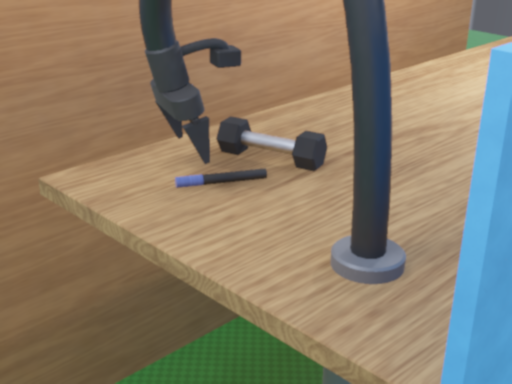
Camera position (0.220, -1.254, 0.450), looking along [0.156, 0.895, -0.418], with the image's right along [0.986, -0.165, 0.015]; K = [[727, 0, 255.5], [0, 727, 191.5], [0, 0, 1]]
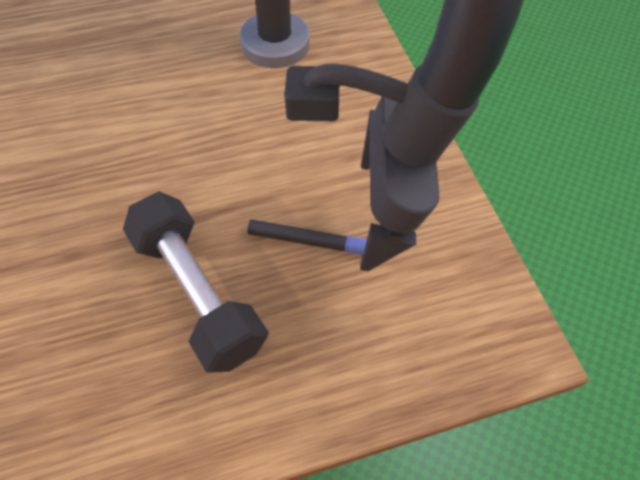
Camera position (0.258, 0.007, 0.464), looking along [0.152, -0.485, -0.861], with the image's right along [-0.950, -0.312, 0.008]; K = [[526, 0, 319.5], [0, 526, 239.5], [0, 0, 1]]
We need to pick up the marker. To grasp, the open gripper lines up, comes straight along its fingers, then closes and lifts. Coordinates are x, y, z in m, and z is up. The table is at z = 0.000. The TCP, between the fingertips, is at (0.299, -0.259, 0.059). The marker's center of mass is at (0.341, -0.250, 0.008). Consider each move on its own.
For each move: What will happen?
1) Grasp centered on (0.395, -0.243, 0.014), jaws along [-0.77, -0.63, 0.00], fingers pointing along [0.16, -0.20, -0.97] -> It slips out as the fingers close.
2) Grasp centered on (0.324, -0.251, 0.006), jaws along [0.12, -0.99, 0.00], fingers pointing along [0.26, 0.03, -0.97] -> It's held firmly, and lifts cleanly.
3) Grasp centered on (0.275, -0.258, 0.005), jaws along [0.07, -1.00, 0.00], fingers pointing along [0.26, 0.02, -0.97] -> It's held firmly, and lifts cleanly.
